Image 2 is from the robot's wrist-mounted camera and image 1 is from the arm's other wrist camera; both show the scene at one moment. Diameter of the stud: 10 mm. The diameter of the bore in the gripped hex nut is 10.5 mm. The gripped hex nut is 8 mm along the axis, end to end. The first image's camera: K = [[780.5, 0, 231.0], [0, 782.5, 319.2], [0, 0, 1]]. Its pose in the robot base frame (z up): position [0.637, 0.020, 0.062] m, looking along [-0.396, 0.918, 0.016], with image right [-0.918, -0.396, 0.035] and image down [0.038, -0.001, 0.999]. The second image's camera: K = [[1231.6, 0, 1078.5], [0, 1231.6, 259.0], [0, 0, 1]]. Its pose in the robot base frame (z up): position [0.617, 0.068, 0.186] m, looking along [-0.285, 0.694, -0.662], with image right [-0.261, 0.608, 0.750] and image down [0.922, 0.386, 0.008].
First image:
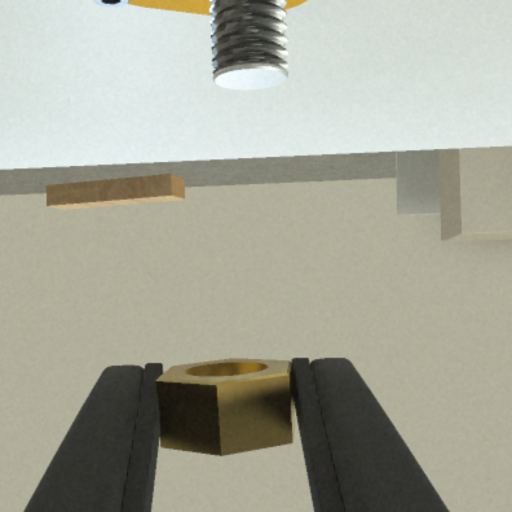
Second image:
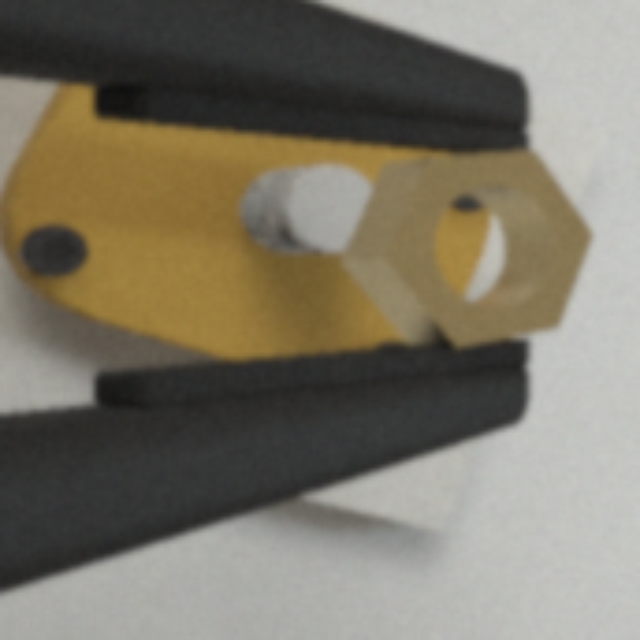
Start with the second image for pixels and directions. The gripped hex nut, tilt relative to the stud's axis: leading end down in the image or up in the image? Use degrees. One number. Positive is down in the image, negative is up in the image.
1
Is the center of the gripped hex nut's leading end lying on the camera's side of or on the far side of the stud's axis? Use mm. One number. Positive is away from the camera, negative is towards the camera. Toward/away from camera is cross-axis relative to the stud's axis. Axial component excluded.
-2.4
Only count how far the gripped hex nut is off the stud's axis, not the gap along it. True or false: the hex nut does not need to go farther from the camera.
False
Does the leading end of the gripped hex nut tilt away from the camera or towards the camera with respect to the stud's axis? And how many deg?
towards, 5 degrees
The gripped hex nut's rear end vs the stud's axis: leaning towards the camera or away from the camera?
away
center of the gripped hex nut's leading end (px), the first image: x=226, y=368
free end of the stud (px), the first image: x=250, y=79
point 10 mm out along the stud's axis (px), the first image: x=253, y=159
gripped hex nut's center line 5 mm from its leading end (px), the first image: x=228, y=408
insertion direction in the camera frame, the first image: [-0.03, -1.00, -0.02]
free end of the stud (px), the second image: x=334, y=208
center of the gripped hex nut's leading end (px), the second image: x=448, y=248
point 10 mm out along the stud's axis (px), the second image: x=367, y=206
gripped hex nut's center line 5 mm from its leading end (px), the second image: x=476, y=247
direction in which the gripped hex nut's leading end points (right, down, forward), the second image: [-0.80, 0.02, 0.60]
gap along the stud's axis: 36.3 mm
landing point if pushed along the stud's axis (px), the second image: x=312, y=247
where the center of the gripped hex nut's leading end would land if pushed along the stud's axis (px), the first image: x=216, y=75
